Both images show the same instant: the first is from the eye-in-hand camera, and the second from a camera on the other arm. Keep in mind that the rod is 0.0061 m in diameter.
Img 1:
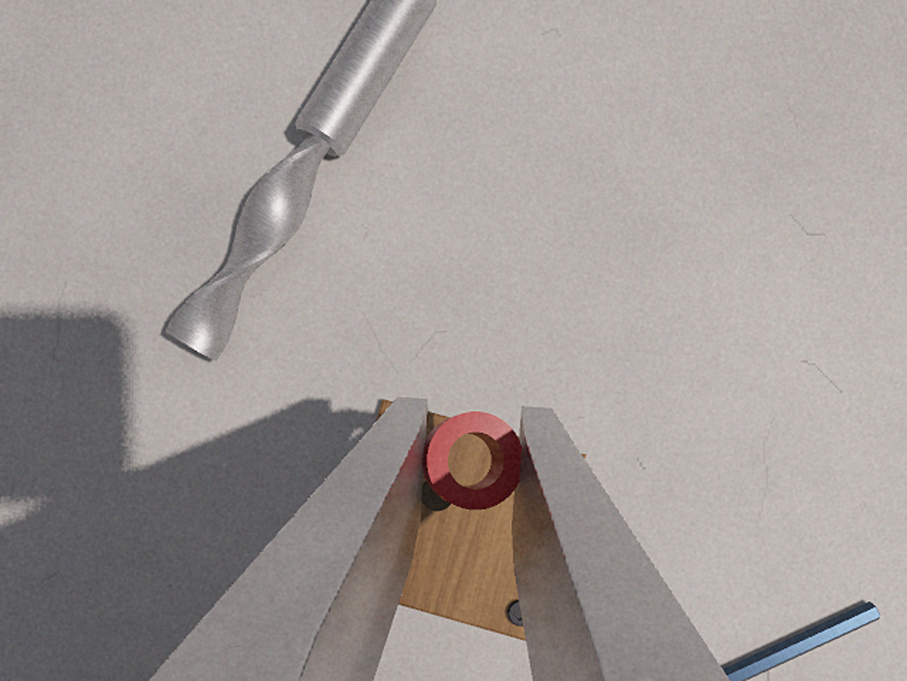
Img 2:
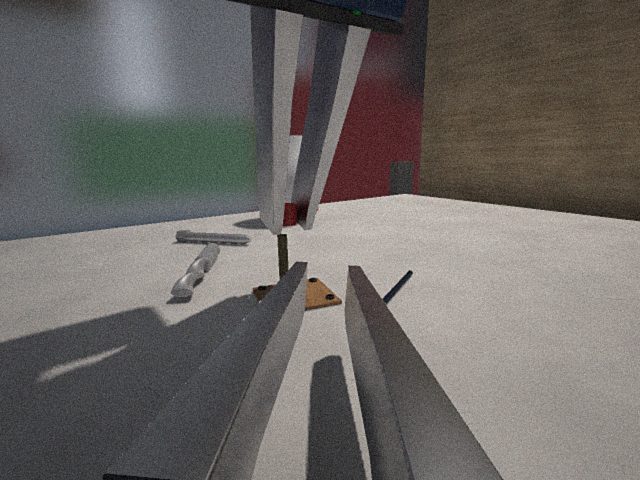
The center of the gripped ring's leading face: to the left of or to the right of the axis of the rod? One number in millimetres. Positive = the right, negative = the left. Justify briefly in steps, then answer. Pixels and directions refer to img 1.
Leading end at (465,459), rod at (437,493)
Gap along the axis ≈ 5.2 mm
Pushed straight on, it lands at (465,459)
Its miss has a component of 28.6 px to the right
Scale that way ≈ 5.68 px/mm
Offset = 28.6 / 5.68 = 5.0 mm
Answer: 5.0
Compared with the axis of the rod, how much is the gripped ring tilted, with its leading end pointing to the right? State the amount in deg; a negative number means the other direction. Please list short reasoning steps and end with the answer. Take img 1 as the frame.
Leading end at (465,459)
10 mm back along its center line: (473,460)
If it were straight, that would be at (465,459)
The difference has a component of 8.0 px to the right
At about 6.27 px/mm, that's 8.0 / 6.27 = 1.3 mm
Its rear end leans asin(1.3 / 10) = 7° that way, so its leading end points to the left
Answer: -7
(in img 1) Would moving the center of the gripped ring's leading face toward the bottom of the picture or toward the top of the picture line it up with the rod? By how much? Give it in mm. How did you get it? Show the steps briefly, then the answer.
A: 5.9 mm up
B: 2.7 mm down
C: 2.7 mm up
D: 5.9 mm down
Leading end at (465,459), rod at (437,493)
Gap along the axis ≈ 5.2 mm
Pushed straight on, it lands at (465,459)
Its miss has a component of 34.0 px toward the top of the picture
Scale that way ≈ 5.75 px/mm
Offset = 34.0 / 5.75 = 5.9 mm
Answer: D
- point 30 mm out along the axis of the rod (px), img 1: (429,501)
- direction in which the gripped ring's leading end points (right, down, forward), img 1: [-0.11, 0.12, 0.99]
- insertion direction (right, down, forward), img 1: [0.02, 0.14, 0.99]
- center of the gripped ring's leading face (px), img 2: (283,224)
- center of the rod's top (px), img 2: (282,235)
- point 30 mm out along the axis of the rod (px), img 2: (279,185)
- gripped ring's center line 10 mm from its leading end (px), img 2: (285,208)
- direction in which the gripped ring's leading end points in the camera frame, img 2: [-0.09, 0.98, 0.19]
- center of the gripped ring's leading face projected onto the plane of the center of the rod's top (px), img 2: (284,232)
